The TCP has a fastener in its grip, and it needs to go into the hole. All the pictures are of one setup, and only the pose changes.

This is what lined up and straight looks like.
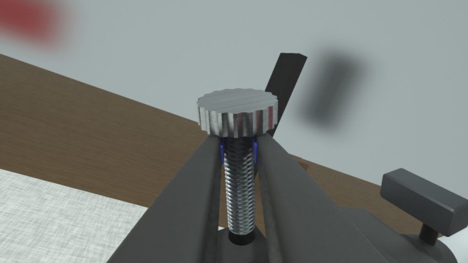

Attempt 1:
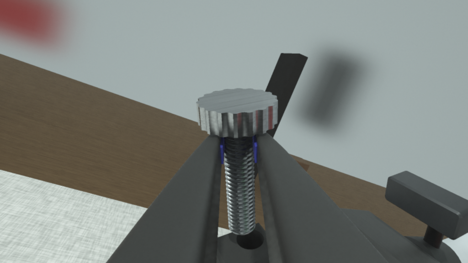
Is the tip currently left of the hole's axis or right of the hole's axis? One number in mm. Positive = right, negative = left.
-4.5

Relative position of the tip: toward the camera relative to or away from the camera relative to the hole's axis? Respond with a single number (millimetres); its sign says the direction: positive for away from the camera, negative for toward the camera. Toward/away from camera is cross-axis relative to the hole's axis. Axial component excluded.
0.2

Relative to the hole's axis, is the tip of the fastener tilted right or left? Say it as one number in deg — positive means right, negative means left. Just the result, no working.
0
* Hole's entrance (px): (250, 238)
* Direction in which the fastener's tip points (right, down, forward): [0.04, 0.91, 0.41]
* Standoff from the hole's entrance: 9.8 mm

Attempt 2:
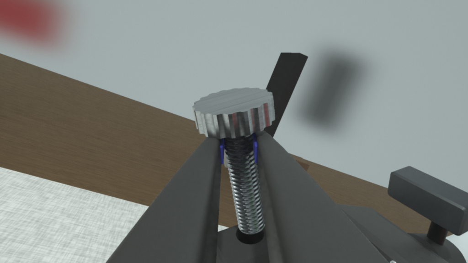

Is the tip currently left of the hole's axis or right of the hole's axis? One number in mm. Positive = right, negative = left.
1.1

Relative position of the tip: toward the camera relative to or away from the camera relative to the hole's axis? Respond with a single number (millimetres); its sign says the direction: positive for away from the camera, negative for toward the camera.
2.8

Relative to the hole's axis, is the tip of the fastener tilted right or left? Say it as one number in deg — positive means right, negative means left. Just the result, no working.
6
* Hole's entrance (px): (250, 233)
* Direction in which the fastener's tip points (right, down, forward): [0.14, 0.90, 0.40]
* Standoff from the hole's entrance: 3.6 mm

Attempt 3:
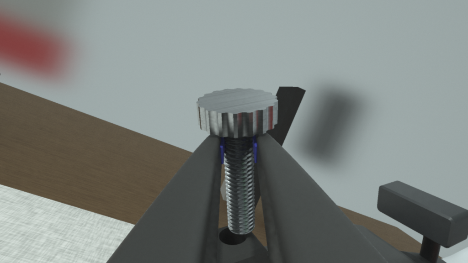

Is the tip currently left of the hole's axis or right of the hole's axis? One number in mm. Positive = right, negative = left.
5.0

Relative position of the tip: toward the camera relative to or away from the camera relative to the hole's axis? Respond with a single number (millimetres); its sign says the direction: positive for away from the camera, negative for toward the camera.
3.5

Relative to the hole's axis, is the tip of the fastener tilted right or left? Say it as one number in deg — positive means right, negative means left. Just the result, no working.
1
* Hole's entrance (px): (233, 235)
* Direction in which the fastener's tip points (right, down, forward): [0.04, 0.91, 0.41]
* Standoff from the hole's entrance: 3.8 mm

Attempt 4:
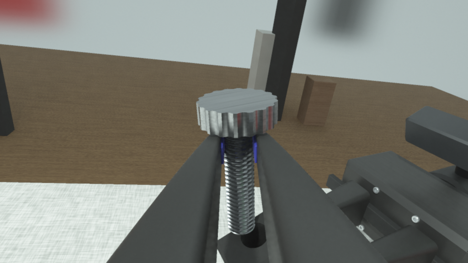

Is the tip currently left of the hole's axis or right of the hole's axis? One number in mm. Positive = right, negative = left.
-4.7

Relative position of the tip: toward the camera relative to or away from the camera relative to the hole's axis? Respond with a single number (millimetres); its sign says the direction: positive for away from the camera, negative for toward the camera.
7.1

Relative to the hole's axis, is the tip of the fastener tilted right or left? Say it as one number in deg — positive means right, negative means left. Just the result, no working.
-17
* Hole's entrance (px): (254, 234)
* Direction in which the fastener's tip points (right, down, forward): [0.04, 0.91, 0.41]
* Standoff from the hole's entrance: 2.9 mm
